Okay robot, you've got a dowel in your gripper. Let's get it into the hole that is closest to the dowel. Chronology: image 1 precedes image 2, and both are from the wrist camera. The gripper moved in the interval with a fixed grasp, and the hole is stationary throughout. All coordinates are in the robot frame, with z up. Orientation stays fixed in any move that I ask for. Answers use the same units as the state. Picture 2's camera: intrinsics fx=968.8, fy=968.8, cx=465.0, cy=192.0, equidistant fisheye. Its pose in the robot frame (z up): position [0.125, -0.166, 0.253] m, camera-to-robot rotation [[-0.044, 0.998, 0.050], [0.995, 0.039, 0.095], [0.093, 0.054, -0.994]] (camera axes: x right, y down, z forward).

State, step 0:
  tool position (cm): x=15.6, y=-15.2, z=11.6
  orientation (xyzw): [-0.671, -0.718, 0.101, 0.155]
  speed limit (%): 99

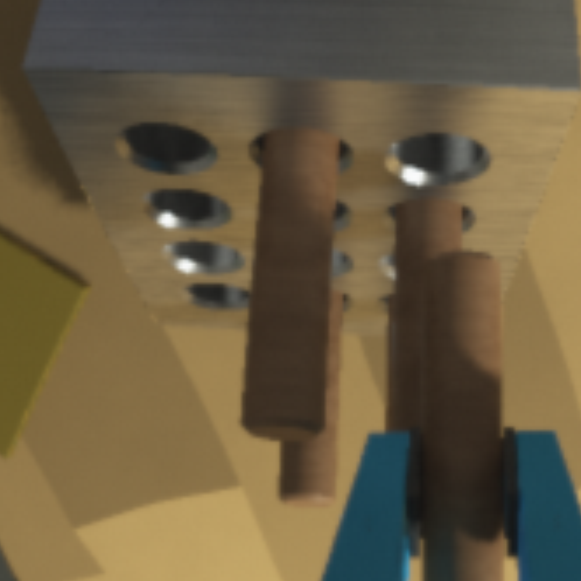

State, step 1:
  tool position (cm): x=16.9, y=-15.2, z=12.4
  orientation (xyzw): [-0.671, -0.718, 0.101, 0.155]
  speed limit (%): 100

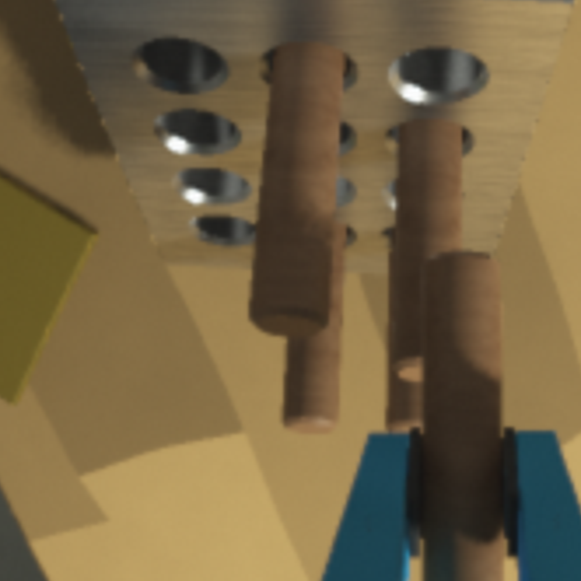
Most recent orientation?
[-0.671, -0.718, 0.101, 0.155]

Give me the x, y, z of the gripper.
x=16.9, y=-15.2, z=12.4

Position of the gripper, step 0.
x=15.6, y=-15.2, z=11.6
